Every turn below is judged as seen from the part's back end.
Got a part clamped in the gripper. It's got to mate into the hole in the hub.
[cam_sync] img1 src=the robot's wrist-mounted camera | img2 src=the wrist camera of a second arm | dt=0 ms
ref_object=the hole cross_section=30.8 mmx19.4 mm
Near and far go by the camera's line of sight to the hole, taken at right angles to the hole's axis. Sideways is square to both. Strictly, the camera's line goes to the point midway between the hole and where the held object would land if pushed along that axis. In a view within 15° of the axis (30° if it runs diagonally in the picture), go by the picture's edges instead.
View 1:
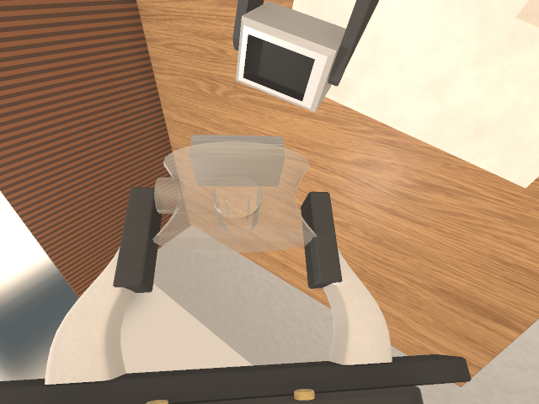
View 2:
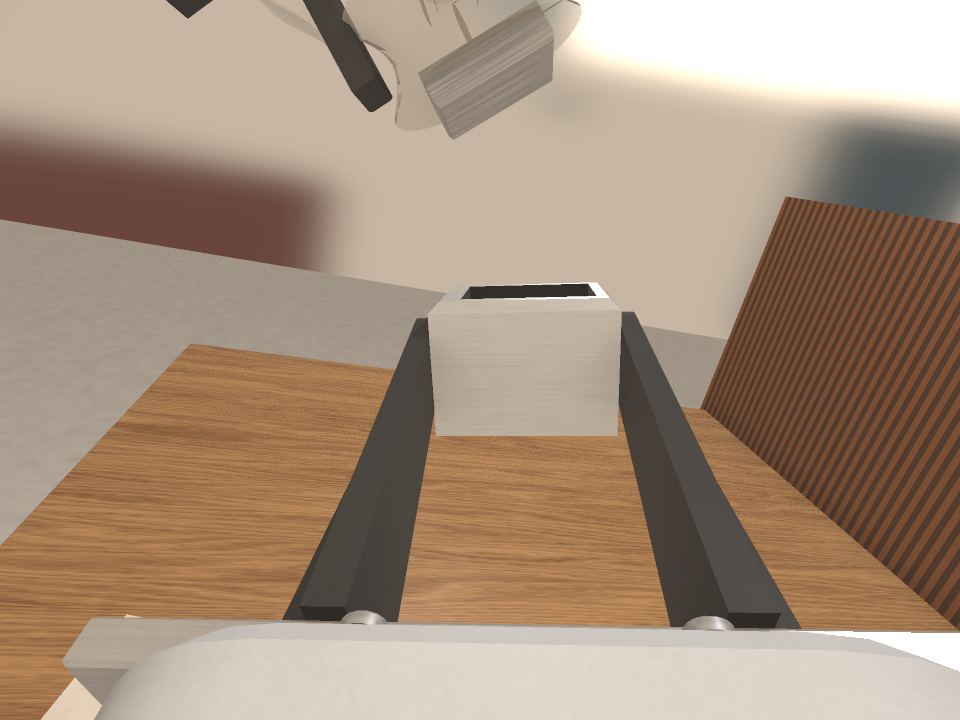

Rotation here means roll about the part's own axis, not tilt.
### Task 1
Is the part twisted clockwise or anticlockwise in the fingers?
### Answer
anticlockwise
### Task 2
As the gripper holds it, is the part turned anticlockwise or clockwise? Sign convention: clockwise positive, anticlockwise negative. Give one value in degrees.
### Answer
-2.7
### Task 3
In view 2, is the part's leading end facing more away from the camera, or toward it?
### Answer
toward
